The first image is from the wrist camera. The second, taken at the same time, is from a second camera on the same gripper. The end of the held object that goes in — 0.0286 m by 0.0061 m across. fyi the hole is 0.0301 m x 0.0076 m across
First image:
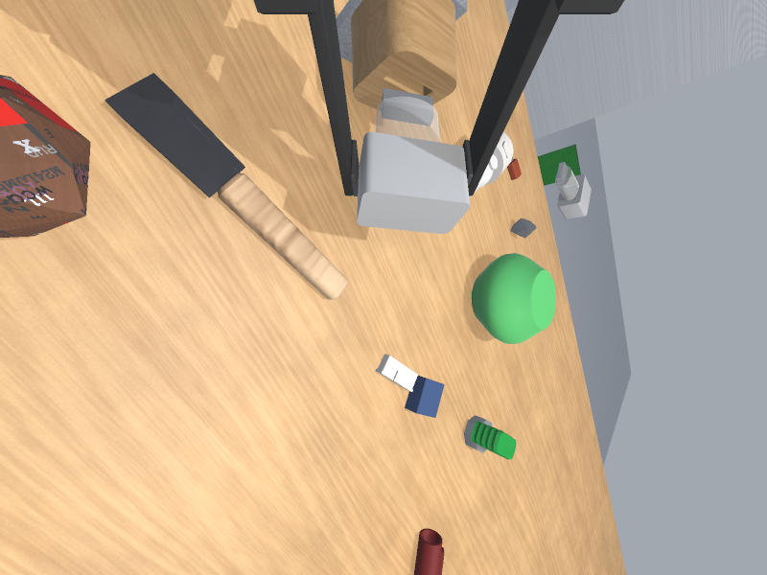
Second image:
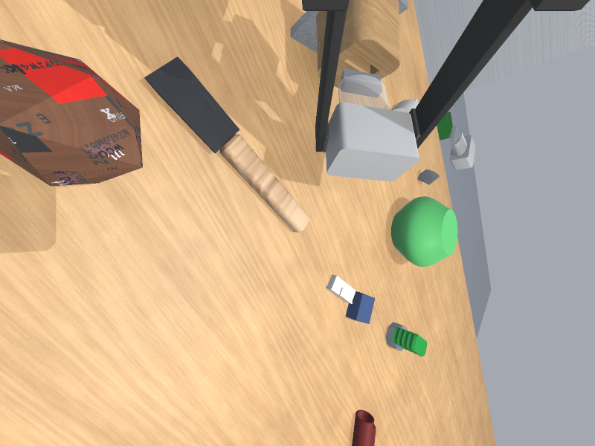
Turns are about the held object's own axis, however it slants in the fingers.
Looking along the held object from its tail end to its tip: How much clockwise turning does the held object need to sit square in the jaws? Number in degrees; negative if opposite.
-11
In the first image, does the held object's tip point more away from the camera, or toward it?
away
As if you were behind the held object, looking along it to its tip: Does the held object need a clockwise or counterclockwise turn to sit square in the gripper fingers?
counterclockwise
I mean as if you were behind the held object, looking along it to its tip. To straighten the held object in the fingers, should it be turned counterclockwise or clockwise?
counterclockwise
